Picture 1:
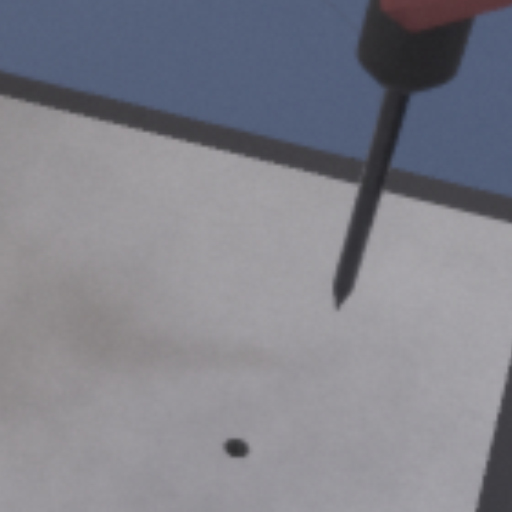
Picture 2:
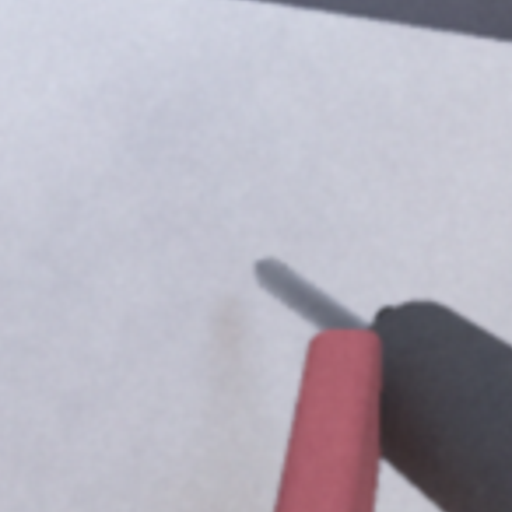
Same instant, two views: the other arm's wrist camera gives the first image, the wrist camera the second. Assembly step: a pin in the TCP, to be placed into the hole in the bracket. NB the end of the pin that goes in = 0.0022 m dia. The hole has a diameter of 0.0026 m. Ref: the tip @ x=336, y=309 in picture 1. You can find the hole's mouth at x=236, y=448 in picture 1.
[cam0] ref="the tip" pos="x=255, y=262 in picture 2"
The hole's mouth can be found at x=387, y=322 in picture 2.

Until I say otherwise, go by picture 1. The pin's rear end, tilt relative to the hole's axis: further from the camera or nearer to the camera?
Nearer

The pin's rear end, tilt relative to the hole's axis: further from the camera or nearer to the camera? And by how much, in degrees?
Nearer, 4°

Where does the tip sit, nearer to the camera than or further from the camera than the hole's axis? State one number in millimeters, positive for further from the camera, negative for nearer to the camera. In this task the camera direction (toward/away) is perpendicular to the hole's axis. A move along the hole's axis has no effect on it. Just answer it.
13.9

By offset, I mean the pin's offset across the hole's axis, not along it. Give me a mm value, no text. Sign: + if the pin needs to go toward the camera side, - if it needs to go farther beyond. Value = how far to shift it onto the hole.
13.9
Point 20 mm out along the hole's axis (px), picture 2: x=478, y=398
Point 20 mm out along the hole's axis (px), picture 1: x=271, y=292
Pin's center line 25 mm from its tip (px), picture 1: x=395, y=101

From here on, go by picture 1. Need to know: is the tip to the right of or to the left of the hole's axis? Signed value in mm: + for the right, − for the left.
6.2
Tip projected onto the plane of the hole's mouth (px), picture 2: x=230, y=238
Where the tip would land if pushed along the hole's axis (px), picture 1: x=321, y=367
